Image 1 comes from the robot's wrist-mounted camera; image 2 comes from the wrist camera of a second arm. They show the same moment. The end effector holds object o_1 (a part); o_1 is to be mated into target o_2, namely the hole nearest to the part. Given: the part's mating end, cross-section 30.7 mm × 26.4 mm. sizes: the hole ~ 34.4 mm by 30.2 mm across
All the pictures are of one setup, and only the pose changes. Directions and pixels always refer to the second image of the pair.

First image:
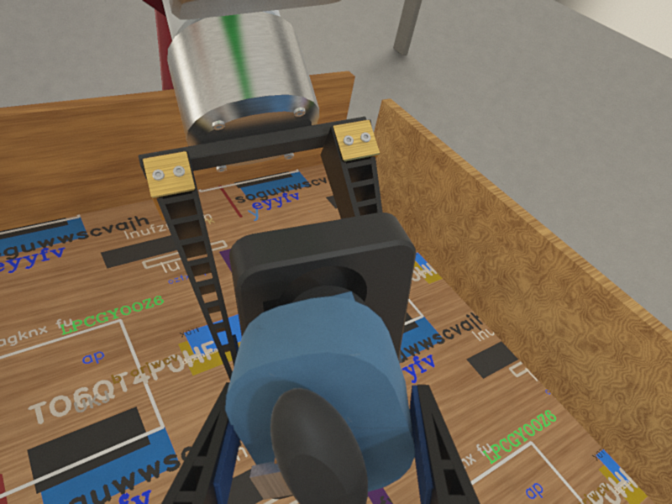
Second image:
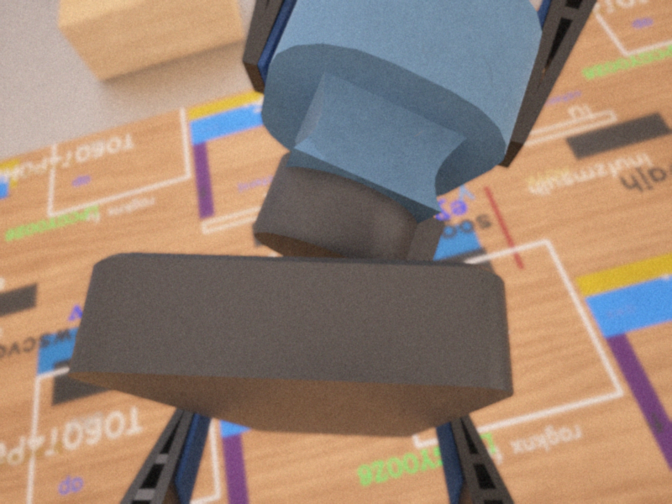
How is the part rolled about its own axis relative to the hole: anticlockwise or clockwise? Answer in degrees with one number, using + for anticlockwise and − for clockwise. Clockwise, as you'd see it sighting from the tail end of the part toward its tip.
17
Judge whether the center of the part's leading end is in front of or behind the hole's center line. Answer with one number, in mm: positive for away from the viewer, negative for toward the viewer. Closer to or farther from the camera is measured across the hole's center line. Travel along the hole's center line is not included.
0.9
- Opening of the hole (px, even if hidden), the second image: (320, 297)
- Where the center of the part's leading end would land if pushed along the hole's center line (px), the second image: (320, 299)
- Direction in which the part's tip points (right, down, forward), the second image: [-0.34, 0.92, -0.19]

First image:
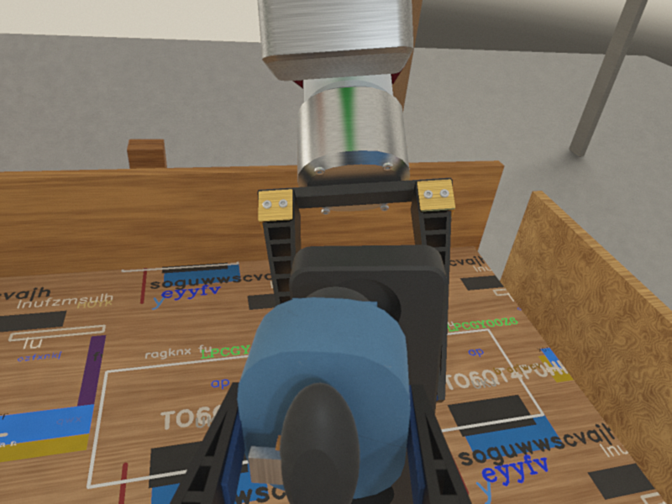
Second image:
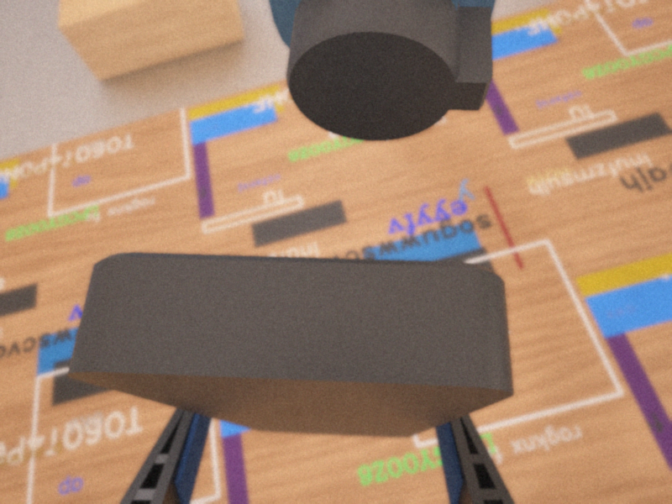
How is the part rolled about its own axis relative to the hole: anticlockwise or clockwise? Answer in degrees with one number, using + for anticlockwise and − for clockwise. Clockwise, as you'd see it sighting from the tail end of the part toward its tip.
-2
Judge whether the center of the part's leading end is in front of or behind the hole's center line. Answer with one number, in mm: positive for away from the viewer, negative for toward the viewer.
-17.9
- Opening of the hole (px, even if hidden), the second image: (320, 297)
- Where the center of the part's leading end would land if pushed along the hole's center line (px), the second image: (367, 260)
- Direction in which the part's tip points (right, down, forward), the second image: [-0.08, 0.93, -0.36]

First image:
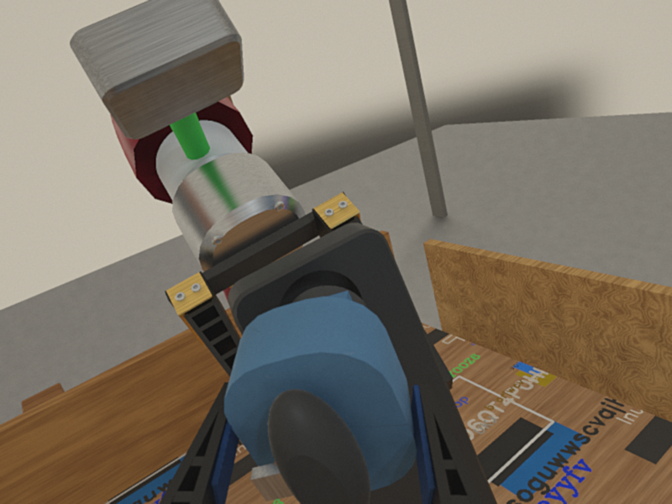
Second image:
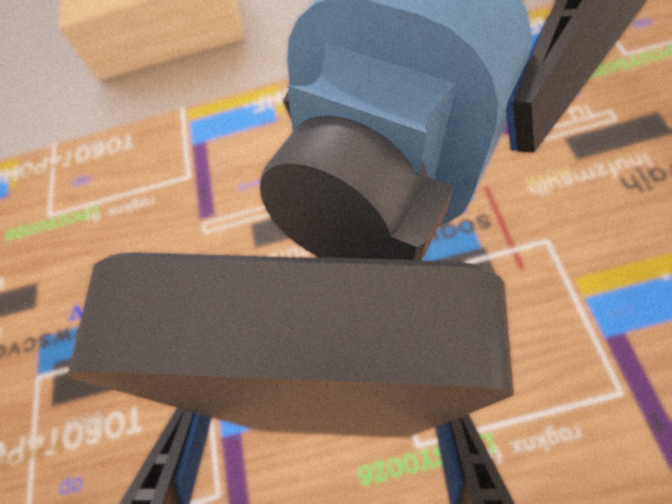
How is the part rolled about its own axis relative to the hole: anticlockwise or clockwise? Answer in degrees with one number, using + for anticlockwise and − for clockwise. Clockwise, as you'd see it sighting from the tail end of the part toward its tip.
-1
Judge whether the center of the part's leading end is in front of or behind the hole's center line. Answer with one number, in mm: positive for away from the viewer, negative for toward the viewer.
-2.8
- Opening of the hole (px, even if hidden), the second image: (320, 297)
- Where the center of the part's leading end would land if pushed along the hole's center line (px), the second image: (319, 292)
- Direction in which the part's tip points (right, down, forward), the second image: [-0.45, 0.74, -0.49]

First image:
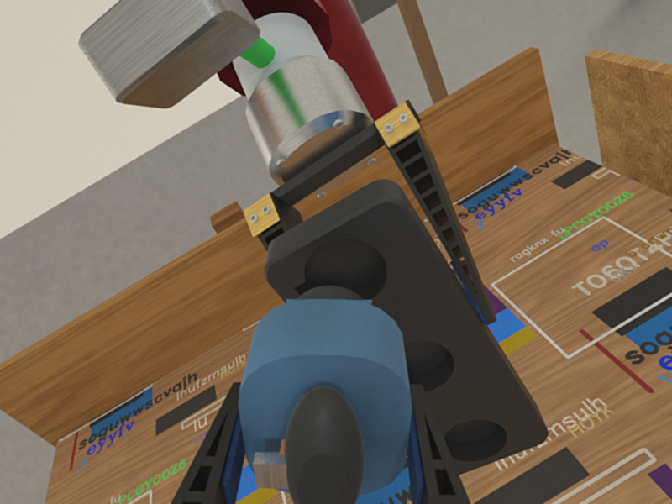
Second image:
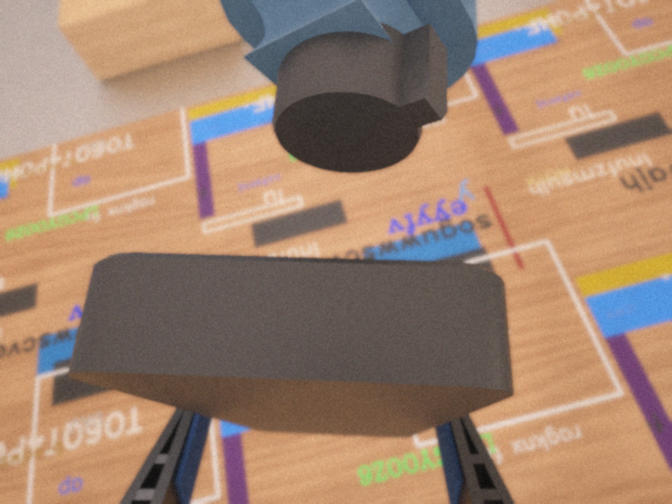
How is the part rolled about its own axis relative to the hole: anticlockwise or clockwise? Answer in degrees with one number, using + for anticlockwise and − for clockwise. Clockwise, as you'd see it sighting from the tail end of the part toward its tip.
-33
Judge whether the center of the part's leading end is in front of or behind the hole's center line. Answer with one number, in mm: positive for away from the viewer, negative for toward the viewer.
-5.4
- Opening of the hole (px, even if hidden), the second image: (320, 297)
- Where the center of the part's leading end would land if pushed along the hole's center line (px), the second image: (339, 288)
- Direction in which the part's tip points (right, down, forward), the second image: [-0.06, 0.94, -0.35]

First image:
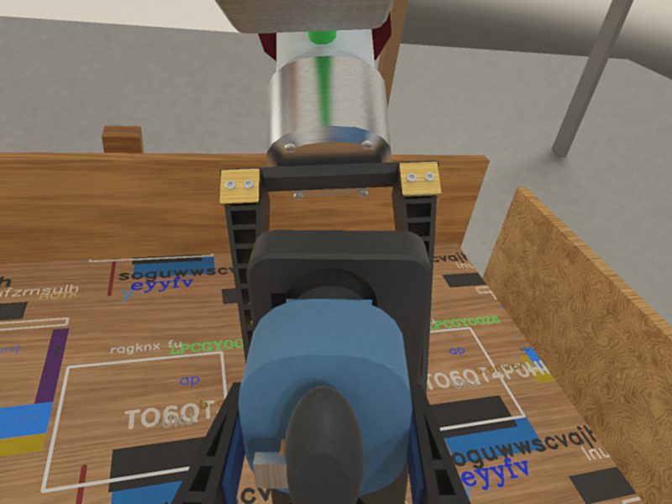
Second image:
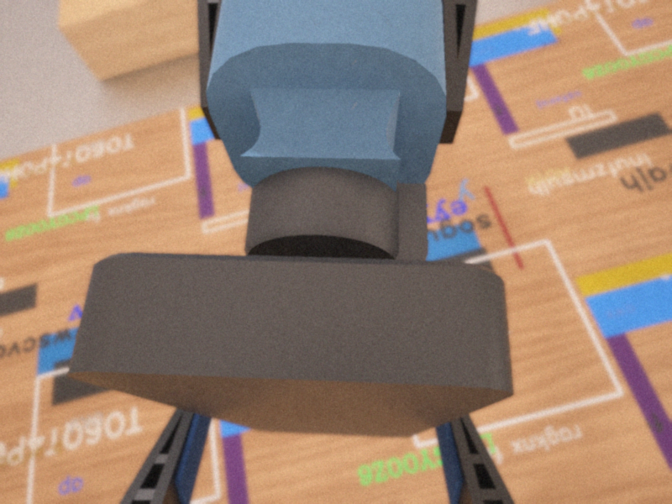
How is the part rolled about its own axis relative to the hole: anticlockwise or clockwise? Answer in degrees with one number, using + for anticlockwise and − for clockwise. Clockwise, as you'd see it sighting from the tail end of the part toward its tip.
0
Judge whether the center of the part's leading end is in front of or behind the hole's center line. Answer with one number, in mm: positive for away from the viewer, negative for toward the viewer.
0.0
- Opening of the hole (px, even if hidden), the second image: (320, 297)
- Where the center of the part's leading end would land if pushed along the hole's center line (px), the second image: (320, 297)
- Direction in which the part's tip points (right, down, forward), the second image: [-0.04, 0.93, -0.38]
